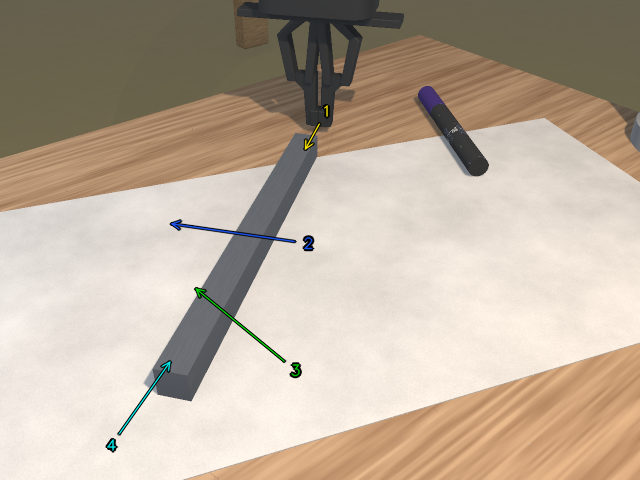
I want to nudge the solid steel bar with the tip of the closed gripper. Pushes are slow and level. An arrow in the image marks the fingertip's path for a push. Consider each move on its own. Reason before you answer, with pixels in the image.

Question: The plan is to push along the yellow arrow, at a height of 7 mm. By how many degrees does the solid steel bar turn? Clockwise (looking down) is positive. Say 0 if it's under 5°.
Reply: Center of mass: (255, 235)
Path: (319, 123) to (305, 148)
The line of the push goes through the center of mass.
That leaves almost no lever to turn it.
Answer: 0

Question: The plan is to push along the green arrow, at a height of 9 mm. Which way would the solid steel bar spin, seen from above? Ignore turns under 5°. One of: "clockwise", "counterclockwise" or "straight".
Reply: Center of mass: (255, 235)
Path: (284, 361) to (196, 289)
Looking along the push, its line passes 58 mm left of the center of mass.
Pushing on the left turns it clockwise.
Answer: clockwise
